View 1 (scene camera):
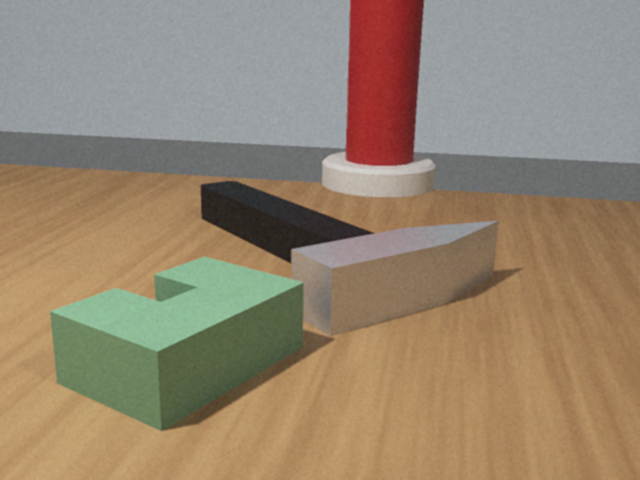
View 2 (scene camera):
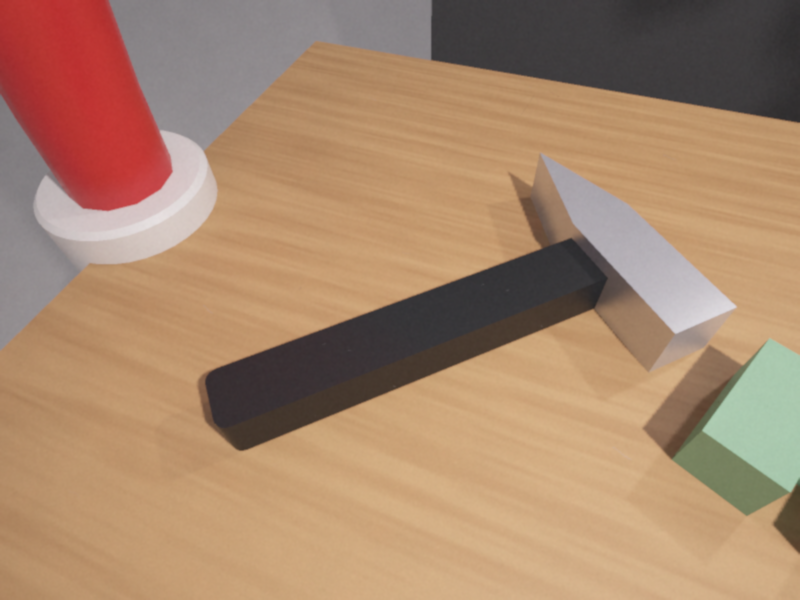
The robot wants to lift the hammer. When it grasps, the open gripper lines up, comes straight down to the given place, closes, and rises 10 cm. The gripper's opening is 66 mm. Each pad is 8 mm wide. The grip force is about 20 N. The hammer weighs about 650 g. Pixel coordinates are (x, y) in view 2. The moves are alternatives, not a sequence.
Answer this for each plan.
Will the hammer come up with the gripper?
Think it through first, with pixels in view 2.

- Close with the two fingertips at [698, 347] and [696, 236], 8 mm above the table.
Way in: a finger hits the hammer at [711, 317].
Answer: No.

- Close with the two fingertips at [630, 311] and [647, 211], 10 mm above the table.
Way in: a finger hits the hammer at [634, 282].
Answer: No.
